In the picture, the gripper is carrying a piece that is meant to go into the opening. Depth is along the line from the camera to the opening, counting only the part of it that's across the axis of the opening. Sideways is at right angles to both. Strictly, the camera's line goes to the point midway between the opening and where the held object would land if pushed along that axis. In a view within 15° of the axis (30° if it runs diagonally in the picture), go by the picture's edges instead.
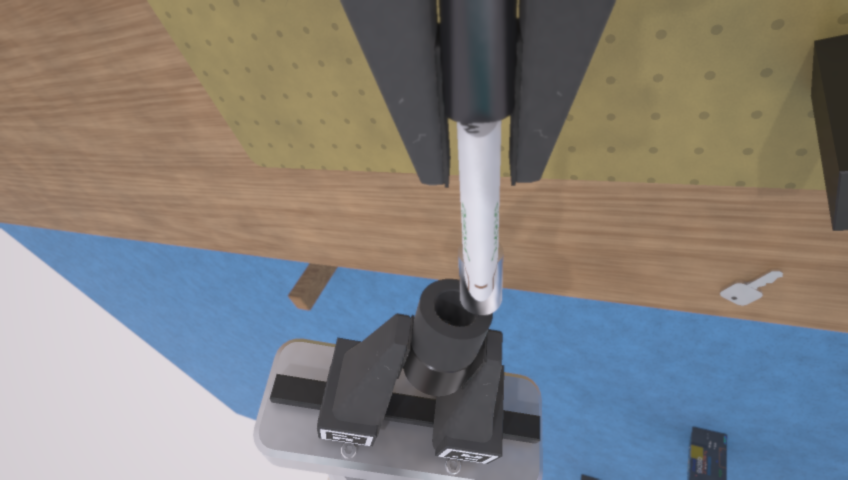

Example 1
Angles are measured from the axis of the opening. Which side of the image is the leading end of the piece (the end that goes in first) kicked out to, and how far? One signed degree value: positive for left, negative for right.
-14°

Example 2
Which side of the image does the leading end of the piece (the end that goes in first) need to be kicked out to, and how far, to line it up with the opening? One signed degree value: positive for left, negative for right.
14°

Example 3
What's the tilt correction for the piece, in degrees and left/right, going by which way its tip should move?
14° left

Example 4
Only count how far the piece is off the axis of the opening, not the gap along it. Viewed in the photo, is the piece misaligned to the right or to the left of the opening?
Right

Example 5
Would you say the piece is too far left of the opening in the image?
No

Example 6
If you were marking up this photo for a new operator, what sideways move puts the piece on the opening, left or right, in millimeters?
Left, 4.1 mm
